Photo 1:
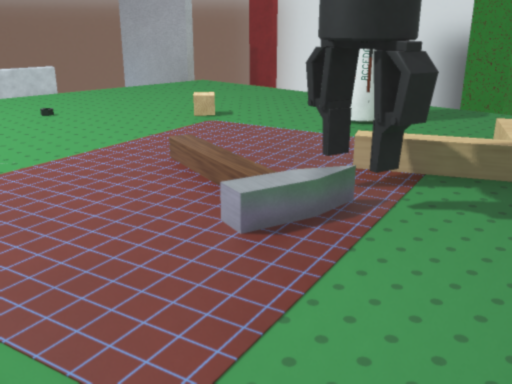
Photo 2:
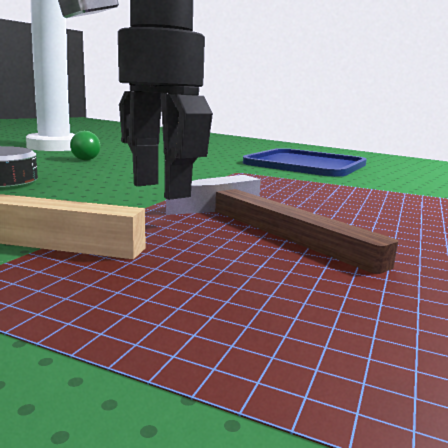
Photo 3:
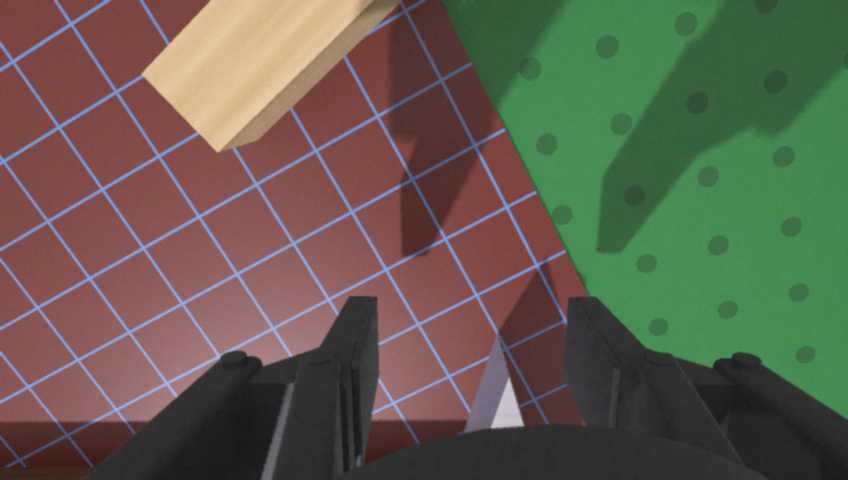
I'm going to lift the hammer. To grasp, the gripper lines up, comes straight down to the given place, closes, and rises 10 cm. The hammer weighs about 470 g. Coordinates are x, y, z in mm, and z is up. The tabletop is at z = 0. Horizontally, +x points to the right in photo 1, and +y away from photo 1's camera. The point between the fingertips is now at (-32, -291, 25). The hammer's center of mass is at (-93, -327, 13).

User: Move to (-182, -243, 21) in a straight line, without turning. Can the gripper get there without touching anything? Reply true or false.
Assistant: false
